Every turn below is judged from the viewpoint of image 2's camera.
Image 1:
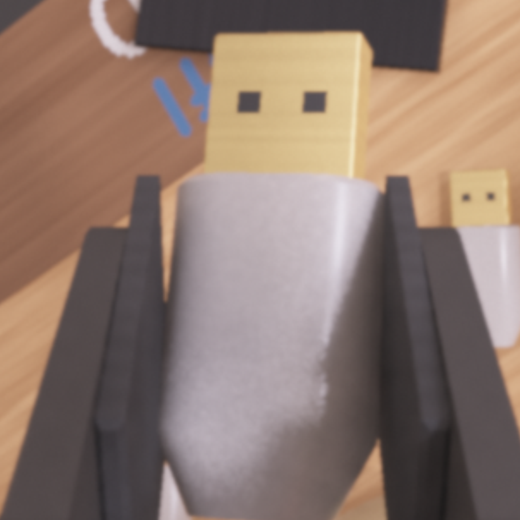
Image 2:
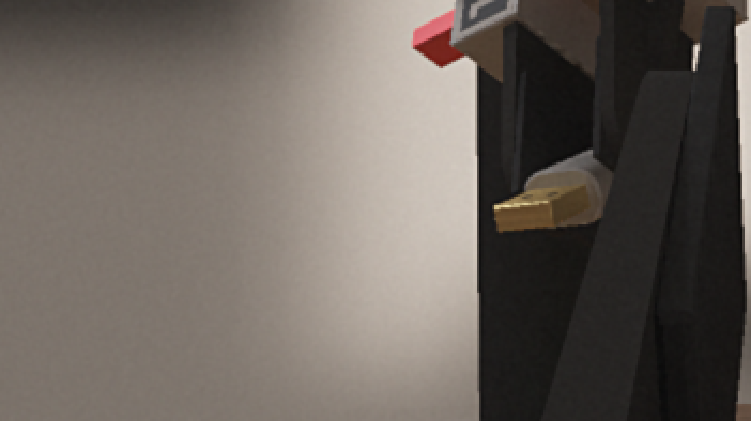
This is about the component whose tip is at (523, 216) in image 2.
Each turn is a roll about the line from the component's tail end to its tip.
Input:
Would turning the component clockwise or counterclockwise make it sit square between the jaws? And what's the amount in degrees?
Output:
15° counterclockwise

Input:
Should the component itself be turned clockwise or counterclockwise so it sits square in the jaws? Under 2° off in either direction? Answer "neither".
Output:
counterclockwise
